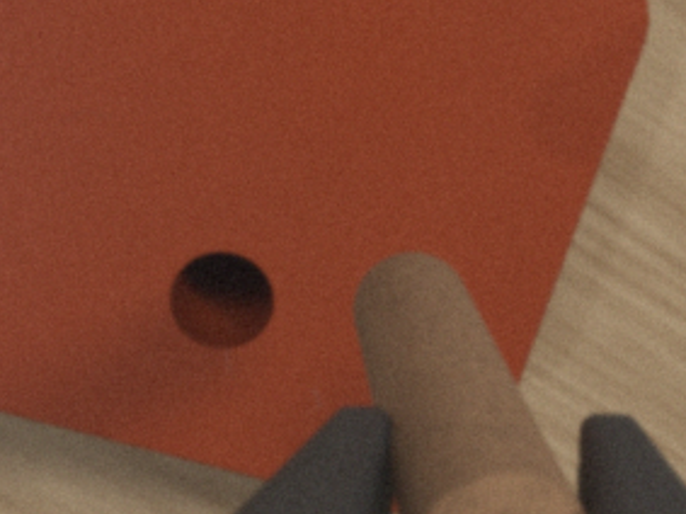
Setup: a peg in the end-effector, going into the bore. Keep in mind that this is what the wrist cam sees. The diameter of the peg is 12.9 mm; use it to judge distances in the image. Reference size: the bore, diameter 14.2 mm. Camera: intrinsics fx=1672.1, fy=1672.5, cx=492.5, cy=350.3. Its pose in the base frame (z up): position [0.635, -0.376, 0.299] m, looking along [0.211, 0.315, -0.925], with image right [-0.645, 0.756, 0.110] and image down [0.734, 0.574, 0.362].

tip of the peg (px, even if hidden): (409, 305)
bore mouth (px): (222, 300)
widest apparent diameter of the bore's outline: 105 px
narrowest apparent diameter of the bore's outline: 97 px
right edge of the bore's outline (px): (274, 300)
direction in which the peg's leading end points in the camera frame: [-0.14, -0.26, 0.95]
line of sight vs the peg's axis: 15°
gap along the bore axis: 0.0423 m
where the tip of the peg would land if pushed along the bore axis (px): (389, 199)
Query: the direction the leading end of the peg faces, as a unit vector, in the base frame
[0.10, 0.05, -0.99]
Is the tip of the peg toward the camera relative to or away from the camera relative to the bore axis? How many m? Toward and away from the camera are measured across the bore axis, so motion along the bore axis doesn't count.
toward, 0.0141 m
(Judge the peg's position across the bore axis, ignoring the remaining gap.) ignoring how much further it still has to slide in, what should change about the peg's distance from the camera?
make it farther
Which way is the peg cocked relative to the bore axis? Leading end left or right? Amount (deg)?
left, 1°
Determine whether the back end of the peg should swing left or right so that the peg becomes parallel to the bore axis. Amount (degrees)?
left, 1°
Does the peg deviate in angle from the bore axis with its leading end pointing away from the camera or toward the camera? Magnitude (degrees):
away, 6°
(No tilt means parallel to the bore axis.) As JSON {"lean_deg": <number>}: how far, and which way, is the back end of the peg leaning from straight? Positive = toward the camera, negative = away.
{"lean_deg": 6}
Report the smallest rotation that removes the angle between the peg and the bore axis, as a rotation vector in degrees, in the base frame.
[-3, 5, 0]
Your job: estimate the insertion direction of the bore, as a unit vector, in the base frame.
[0.00, 0.00, -1.00]
